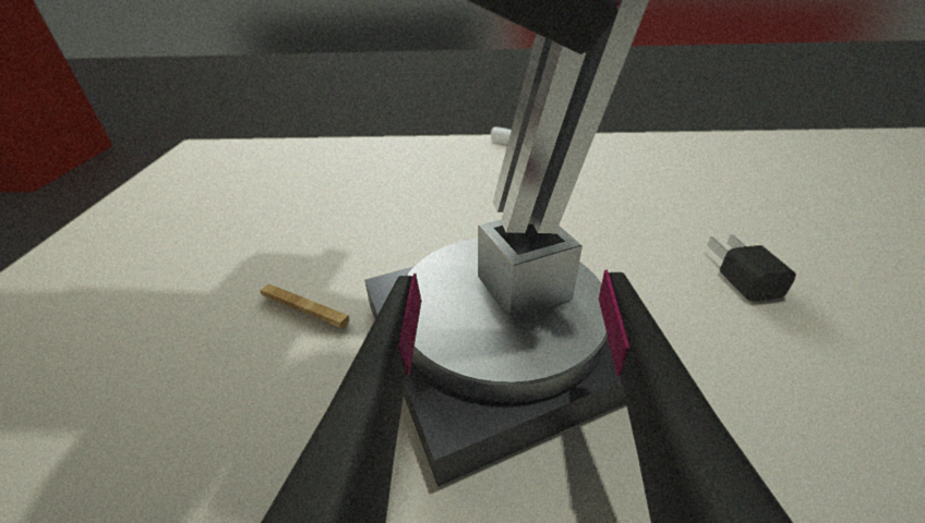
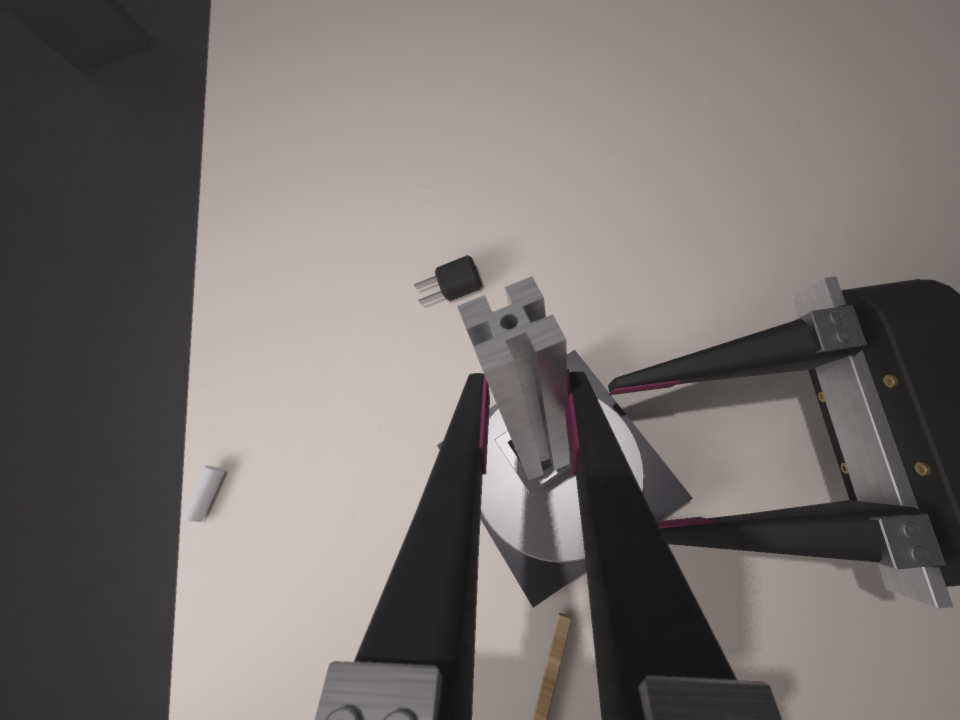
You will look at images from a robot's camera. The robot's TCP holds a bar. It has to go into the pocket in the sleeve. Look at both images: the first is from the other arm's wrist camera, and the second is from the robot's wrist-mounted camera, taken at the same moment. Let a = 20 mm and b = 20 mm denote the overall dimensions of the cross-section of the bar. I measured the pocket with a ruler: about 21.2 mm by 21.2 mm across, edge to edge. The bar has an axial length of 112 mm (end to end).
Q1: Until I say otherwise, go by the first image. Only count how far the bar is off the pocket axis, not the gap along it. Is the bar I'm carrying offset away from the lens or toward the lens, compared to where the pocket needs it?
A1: It's offset toward the lens.
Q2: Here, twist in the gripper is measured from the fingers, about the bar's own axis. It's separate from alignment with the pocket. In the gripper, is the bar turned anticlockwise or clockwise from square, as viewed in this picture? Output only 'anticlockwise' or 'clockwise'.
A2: anticlockwise
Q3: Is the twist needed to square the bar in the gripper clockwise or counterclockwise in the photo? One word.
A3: clockwise
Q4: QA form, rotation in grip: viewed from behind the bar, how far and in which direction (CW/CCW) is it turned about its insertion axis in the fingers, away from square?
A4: 21° CCW
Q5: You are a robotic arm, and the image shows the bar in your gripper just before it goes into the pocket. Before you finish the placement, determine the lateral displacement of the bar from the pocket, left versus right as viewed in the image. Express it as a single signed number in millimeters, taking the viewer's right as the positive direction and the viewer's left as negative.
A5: -2.5 mm
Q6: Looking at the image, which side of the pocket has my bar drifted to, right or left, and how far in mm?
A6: Left, 2.5 mm
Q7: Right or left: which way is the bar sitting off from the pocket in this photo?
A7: left
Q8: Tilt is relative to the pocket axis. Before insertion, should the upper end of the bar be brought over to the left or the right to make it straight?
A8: left
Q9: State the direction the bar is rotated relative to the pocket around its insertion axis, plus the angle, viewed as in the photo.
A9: clockwise, 12°
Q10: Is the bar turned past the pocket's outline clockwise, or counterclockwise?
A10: clockwise
